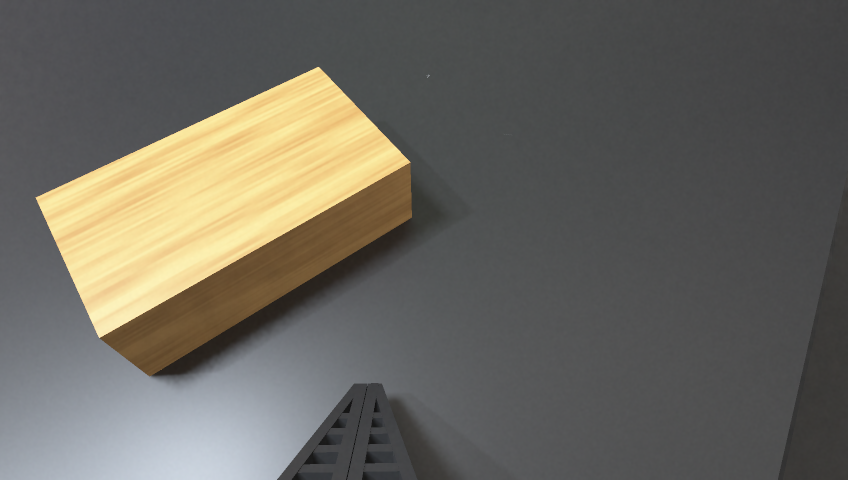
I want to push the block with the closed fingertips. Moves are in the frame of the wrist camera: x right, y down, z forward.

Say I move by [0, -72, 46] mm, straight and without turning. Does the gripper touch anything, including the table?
Yes.

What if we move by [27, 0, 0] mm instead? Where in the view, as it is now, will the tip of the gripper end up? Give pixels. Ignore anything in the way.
[473, 395]
